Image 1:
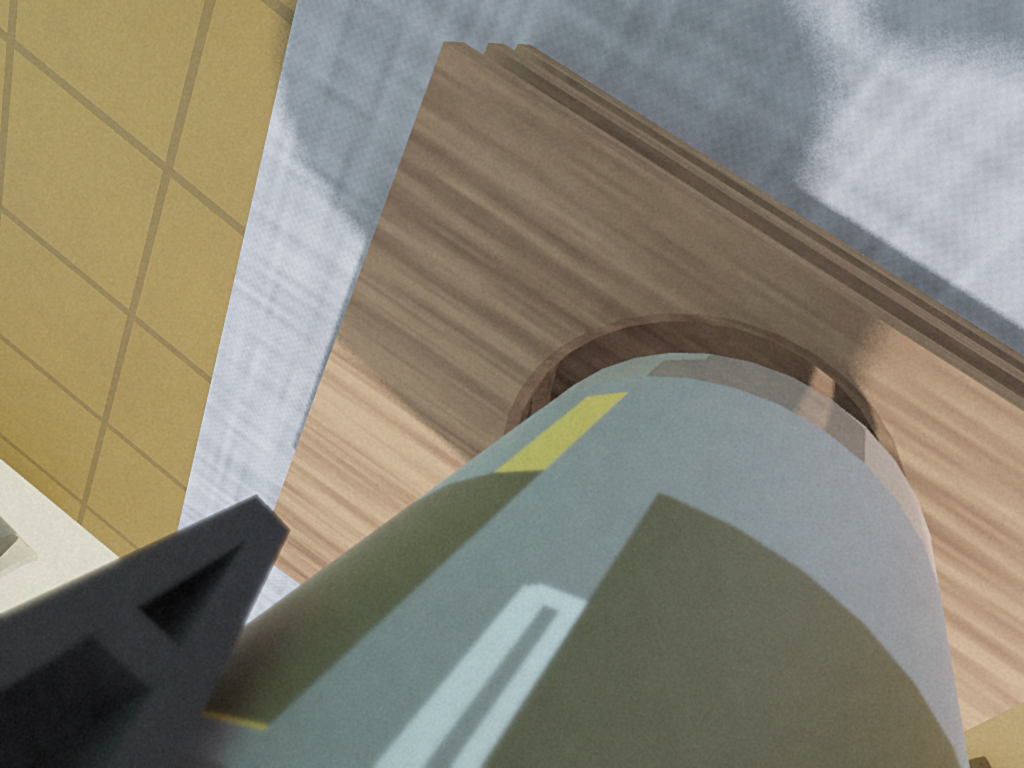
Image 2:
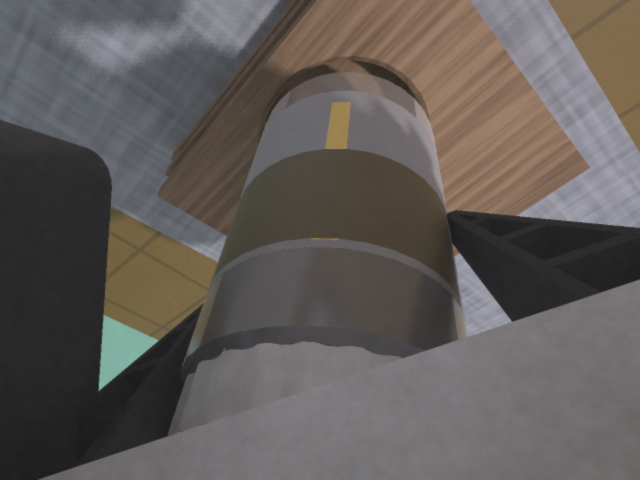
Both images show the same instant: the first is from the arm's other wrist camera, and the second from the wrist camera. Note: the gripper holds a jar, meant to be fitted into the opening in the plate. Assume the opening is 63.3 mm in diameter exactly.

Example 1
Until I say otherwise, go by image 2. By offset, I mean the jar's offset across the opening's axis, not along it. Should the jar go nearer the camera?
No

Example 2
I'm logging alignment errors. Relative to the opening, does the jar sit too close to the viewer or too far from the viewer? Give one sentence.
It sits too close to the viewer.

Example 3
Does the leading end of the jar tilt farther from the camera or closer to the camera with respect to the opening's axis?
closer

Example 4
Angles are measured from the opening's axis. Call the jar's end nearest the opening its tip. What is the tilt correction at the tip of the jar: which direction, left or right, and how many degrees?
Left, 10°

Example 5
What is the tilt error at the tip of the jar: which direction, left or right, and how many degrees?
Right, 10°
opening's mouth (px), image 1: [681, 498]
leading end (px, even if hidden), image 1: [696, 543]
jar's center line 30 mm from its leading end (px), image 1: [636, 673]
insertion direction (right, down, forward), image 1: [0.37, -0.43, 0.83]
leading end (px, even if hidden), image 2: [347, 152]
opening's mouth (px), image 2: [344, 144]
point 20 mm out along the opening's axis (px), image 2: [350, 173]
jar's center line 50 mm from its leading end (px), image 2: [338, 254]
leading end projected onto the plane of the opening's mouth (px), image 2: [343, 134]
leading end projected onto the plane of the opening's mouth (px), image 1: [706, 496]
